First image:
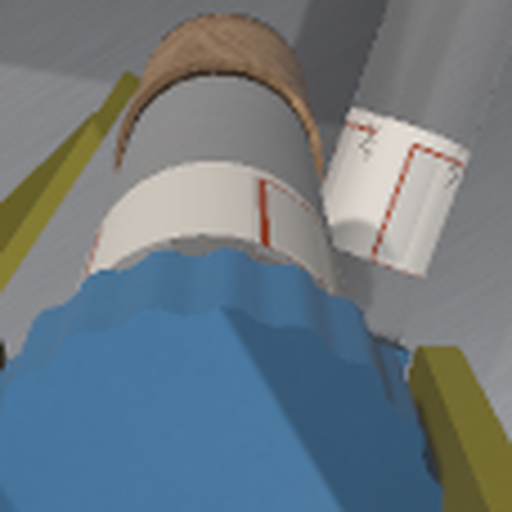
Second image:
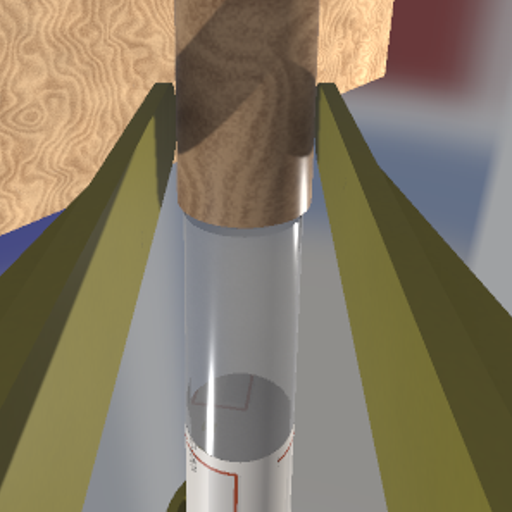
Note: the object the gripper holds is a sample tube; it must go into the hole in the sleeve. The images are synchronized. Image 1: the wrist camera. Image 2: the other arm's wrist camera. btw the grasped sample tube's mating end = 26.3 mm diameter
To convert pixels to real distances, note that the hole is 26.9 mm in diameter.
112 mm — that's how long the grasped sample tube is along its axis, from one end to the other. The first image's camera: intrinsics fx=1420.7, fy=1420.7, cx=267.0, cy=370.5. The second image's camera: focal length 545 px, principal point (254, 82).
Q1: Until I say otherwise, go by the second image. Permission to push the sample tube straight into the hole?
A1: Yes. It's lined up and straight, so slide it straight in.
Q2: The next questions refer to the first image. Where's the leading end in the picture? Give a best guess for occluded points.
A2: (219, 168)
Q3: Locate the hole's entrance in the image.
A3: (218, 164)
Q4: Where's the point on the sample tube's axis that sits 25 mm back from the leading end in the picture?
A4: (216, 213)
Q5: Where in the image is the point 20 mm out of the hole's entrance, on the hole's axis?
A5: (216, 199)
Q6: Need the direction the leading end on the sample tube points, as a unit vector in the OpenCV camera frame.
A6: [-0.02, -0.36, 0.93]
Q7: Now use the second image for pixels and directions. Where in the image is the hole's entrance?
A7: (244, 196)
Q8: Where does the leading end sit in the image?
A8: (243, 203)
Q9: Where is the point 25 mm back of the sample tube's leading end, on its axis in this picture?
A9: (241, 303)
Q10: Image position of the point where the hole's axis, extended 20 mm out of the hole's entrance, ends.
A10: (243, 277)
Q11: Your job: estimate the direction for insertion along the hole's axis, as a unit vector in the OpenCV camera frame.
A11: [0.02, -0.98, -0.22]
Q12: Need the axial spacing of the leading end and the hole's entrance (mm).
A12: 1.7 mm
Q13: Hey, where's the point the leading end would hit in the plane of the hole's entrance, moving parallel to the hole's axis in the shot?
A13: (243, 196)
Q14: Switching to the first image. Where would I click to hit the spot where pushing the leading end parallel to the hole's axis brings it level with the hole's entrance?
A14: (219, 165)
